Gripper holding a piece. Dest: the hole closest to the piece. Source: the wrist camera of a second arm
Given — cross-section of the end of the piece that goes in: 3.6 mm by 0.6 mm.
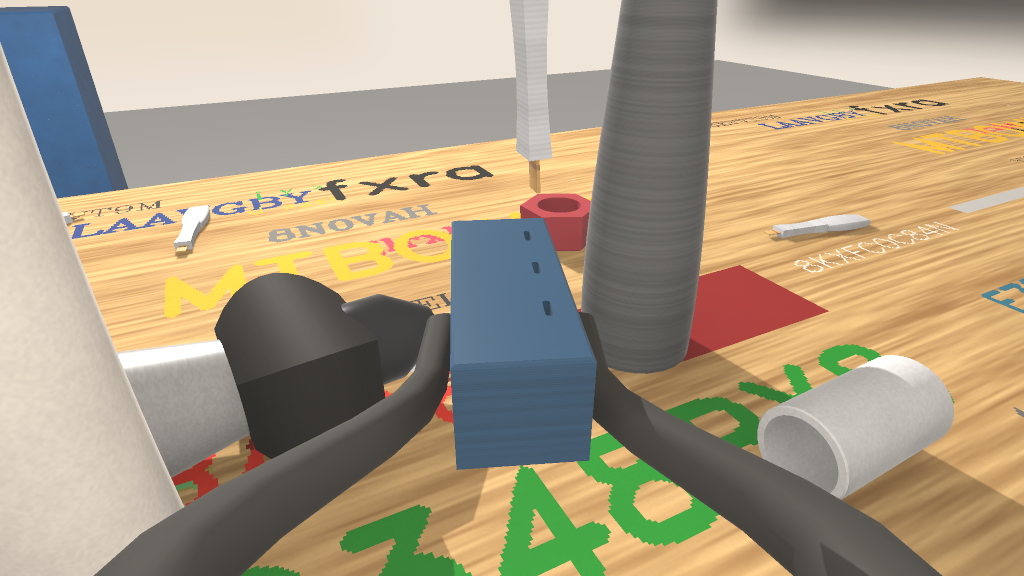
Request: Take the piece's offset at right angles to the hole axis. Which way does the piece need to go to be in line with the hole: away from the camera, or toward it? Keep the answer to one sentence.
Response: It needs to go toward the camera.
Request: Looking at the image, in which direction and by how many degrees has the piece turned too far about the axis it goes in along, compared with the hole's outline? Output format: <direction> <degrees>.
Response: counterclockwise 13
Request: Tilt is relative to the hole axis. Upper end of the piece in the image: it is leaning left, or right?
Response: left
